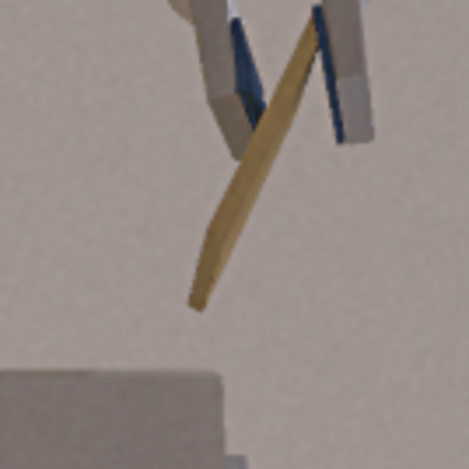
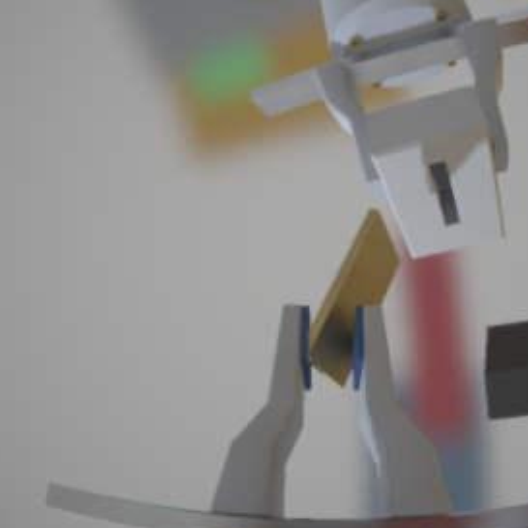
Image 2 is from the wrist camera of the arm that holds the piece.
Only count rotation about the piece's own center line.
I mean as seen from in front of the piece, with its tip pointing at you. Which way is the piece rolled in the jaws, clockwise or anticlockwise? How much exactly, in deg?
clockwise, 21°

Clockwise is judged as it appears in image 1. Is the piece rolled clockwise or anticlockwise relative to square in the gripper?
clockwise

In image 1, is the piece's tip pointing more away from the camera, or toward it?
toward

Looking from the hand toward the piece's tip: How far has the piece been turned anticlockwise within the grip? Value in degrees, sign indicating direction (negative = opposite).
21

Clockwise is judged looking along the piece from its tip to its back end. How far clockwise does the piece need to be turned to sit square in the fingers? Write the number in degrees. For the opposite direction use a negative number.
-21
